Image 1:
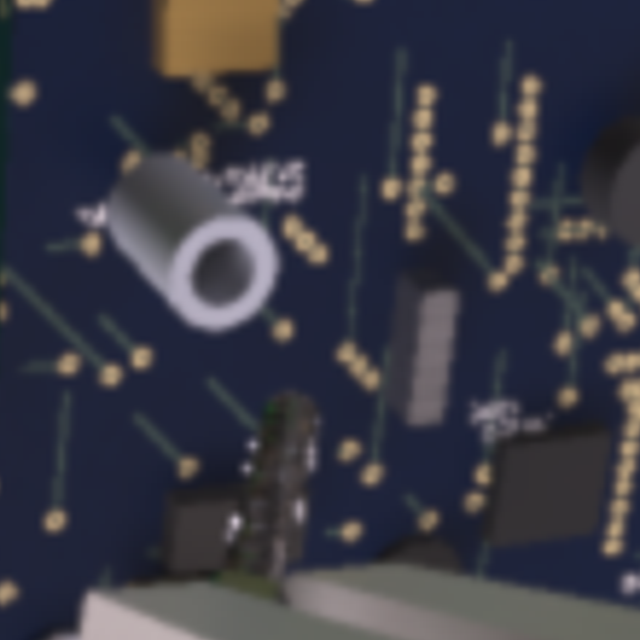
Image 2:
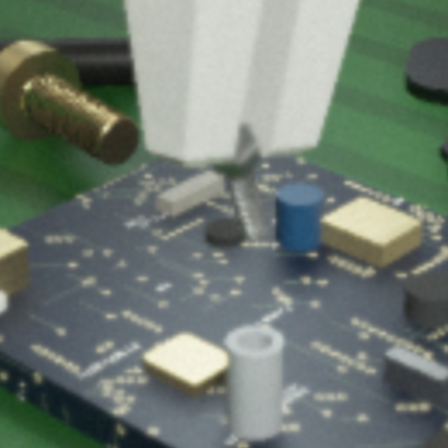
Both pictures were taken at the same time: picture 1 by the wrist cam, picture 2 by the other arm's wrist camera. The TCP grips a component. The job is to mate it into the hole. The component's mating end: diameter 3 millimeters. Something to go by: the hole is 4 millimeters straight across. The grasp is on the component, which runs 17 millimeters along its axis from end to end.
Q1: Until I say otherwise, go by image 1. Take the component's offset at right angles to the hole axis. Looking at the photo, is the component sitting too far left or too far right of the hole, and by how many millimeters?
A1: Too far left, 1.8 mm

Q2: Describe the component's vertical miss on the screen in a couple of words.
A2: Too far down

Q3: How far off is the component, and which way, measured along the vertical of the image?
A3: 1.7 mm toward the bottom

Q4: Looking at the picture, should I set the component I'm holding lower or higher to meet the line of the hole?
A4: higher

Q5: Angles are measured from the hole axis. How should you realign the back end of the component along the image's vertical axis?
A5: Tilt it up

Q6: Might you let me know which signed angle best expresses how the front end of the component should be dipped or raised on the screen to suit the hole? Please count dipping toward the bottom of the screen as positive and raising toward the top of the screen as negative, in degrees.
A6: +17°

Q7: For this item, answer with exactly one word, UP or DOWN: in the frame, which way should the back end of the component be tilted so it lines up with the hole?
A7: UP

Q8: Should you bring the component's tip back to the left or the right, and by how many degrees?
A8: The left, 26°

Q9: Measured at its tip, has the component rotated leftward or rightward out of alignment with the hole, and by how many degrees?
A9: Rightward, 26°

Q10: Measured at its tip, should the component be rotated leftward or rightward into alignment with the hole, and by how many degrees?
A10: Leftward, 26°
